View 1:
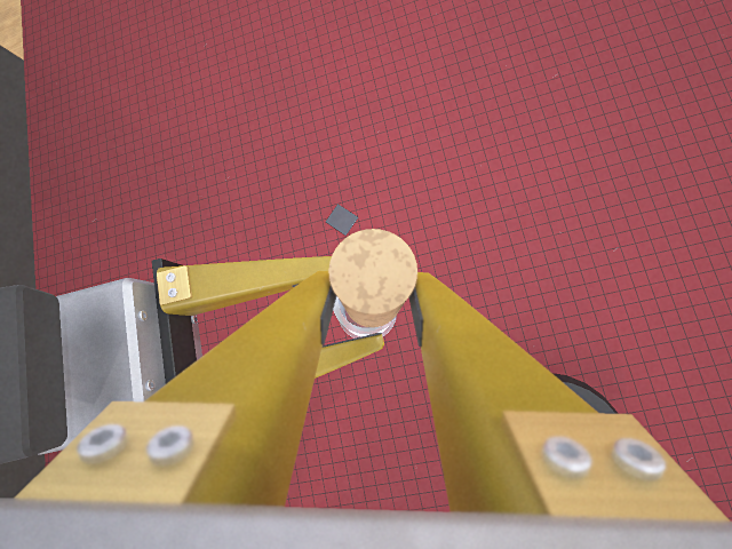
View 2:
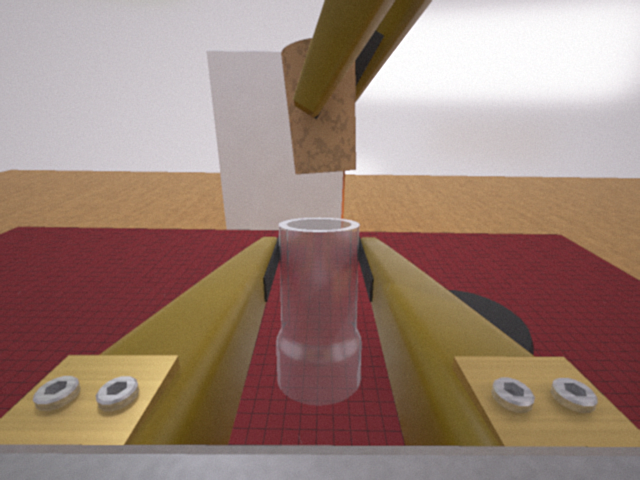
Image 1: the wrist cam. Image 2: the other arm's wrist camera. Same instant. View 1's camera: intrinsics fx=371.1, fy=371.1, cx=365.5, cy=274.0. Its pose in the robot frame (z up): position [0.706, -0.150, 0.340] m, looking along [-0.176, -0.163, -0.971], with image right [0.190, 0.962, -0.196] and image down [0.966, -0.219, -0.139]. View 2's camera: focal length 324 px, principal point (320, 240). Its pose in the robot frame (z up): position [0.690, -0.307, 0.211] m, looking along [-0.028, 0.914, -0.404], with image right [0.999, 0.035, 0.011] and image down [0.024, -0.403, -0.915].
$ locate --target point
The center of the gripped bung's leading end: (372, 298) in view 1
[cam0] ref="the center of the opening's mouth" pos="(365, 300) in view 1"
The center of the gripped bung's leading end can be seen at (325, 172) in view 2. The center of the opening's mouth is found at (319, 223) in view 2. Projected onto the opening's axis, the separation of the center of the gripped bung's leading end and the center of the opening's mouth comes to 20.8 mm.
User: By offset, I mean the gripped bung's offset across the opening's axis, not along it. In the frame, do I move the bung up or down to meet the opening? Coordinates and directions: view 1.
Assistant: up
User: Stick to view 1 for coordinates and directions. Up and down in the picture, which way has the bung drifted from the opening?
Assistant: Down
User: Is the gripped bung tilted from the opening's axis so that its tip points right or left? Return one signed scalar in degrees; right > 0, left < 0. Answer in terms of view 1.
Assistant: 0
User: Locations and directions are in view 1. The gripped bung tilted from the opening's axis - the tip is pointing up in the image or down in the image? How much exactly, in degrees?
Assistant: 4° down
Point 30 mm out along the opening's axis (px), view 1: (365, 290)
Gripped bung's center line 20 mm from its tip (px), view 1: (372, 288)
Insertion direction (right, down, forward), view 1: [0.01, 0.19, 0.98]
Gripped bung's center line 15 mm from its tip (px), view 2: (323, 133)
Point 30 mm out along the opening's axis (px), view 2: (319, 148)
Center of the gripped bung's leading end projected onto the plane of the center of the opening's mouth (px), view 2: (325, 222)
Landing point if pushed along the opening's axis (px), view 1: (372, 304)
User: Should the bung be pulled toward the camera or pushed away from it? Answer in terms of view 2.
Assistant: pulled
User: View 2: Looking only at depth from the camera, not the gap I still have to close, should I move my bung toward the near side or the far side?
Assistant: Toward the near side.
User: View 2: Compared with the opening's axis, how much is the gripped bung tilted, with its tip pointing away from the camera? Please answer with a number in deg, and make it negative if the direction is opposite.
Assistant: -1
